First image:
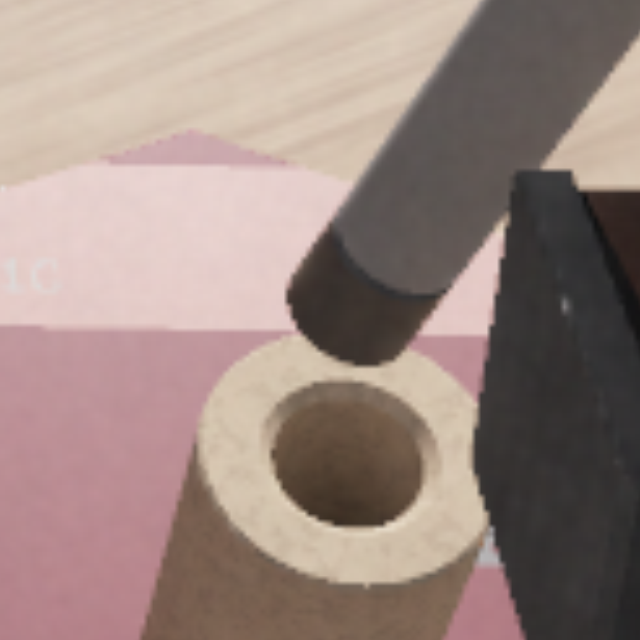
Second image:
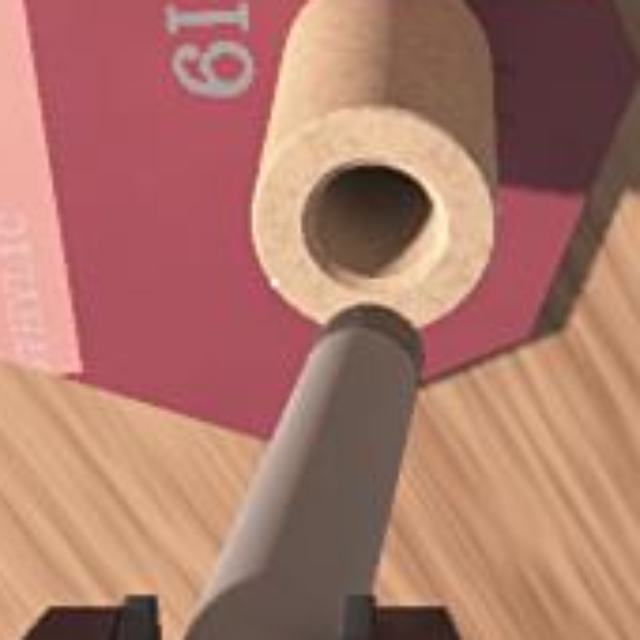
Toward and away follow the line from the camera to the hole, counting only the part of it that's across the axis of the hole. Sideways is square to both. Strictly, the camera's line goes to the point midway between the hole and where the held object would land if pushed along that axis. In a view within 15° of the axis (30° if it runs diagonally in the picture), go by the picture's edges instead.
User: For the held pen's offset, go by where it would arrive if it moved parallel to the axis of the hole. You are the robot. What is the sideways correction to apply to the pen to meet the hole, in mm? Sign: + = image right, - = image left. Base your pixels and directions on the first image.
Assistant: +3 mm

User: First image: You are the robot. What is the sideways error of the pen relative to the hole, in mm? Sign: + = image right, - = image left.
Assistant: -3 mm

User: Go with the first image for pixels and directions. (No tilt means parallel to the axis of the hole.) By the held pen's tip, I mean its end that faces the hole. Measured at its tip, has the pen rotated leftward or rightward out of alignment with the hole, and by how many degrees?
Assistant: Leftward, 12°

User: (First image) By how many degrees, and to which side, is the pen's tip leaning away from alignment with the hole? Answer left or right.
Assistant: 12 degrees, left

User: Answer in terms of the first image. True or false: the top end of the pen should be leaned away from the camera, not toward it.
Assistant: False
